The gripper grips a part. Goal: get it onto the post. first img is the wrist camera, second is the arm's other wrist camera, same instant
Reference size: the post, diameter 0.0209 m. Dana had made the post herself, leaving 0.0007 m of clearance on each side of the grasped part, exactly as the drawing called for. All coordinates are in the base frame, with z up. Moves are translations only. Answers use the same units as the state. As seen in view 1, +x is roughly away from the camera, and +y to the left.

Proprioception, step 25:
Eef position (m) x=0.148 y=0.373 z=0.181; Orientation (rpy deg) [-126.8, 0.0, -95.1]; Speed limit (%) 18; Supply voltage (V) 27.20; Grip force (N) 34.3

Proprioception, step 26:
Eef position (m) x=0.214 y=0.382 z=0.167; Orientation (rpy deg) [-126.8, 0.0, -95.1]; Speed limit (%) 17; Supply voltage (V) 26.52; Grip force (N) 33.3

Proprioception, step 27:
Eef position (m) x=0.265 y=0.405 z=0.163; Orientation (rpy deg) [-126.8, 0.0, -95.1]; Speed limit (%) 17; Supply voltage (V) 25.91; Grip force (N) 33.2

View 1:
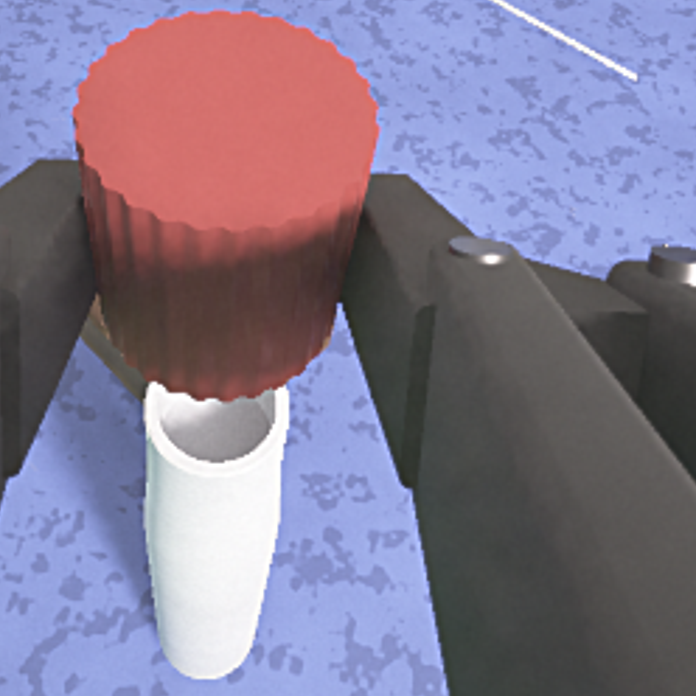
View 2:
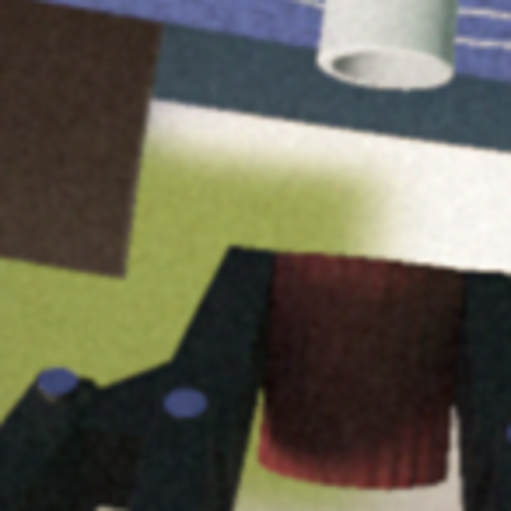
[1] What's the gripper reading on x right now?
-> 0.265 m
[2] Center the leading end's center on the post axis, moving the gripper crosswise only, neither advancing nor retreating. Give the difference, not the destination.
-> x=0.000 y=0.000 z=0.000
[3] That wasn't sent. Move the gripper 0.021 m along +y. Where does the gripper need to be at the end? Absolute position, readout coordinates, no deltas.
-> x=0.265 y=0.426 z=0.163
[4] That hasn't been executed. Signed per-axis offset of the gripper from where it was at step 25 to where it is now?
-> x=0.117 y=0.032 z=-0.018
